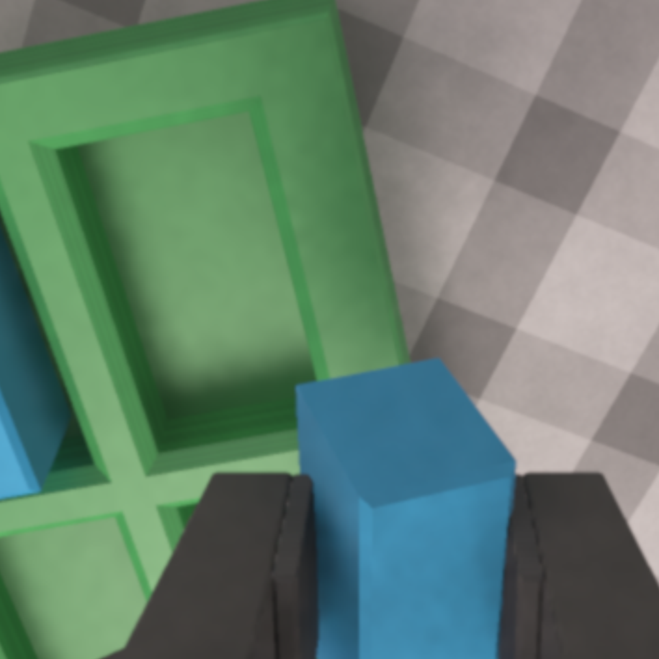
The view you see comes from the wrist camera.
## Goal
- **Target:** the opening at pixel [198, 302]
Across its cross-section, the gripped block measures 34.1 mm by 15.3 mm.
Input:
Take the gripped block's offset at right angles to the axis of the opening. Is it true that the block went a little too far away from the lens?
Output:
Yes
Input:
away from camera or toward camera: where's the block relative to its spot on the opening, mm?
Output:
away from camera, 9.4 mm
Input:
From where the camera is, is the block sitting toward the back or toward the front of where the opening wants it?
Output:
back
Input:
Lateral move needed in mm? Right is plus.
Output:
-21.6 mm
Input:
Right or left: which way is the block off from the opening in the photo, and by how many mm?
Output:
Right, 21.6 mm
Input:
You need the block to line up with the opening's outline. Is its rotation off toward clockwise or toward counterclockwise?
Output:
It's off toward clockwise.
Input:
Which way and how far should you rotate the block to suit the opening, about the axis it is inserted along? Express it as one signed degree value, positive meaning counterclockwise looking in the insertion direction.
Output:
+11°
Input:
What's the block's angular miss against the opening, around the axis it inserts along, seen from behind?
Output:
11 degrees clockwise
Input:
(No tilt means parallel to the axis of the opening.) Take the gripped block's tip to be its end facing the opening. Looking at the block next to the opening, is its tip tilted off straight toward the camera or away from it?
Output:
Its tip is tilted off toward the camera.
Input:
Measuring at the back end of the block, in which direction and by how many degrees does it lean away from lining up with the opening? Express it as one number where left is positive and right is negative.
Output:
-20°
